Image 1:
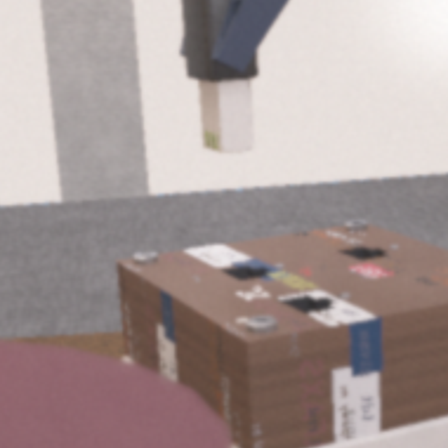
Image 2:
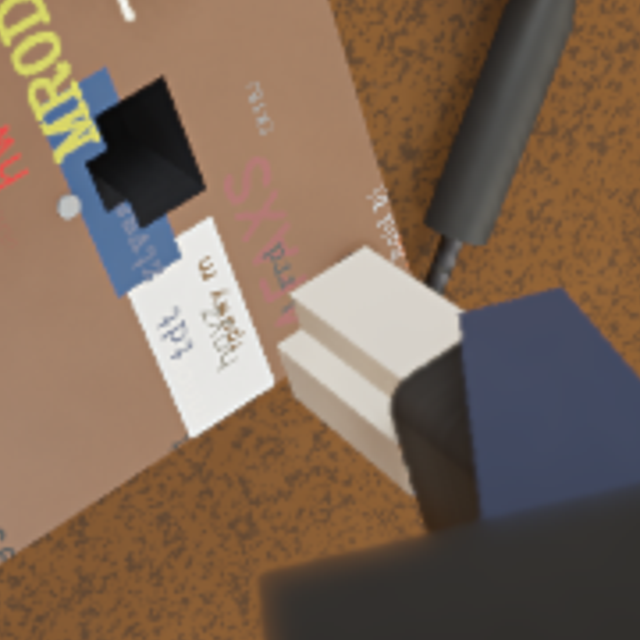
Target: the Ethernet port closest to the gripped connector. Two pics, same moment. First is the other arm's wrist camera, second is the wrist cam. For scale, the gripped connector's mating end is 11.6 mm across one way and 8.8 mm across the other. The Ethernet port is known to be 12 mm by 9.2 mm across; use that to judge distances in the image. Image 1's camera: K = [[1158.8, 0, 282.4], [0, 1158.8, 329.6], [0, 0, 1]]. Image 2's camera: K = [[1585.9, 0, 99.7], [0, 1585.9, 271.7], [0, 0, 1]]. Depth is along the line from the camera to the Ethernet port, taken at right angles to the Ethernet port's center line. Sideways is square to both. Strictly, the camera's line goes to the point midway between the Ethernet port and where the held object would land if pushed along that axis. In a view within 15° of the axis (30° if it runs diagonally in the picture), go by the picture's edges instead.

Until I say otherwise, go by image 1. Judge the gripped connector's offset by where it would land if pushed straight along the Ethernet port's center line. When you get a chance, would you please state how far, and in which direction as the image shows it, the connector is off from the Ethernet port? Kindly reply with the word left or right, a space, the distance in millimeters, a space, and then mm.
left 2 mm
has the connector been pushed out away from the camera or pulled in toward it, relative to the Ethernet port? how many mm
pushed out away from the camera, 5 mm
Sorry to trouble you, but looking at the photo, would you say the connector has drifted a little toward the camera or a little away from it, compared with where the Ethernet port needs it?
away
